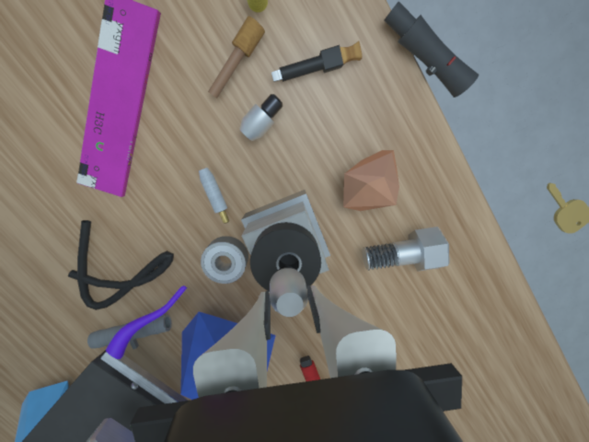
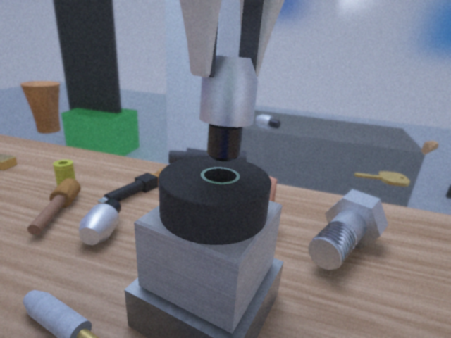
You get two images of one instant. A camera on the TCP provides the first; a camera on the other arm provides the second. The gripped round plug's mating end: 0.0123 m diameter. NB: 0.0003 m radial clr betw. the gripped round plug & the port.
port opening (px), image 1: (289, 264)
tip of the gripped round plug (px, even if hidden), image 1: (286, 274)
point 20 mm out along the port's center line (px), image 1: (288, 278)
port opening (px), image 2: (220, 175)
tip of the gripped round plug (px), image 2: (223, 157)
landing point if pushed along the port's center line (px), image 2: (221, 178)
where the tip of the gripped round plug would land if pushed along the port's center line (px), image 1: (286, 268)
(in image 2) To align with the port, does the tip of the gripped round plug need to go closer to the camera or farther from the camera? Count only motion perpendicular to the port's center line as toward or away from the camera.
farther
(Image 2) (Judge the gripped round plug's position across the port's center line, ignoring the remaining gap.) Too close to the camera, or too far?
Too close.
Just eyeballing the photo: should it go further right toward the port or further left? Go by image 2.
It should go further left.
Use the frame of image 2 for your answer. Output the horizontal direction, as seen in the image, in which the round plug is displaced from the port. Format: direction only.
right
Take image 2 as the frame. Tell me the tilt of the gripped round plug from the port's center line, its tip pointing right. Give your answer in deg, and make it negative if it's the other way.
-1
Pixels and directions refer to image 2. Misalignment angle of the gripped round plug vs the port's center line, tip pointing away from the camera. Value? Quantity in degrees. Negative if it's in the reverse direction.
-3
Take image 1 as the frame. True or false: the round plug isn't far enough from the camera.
False
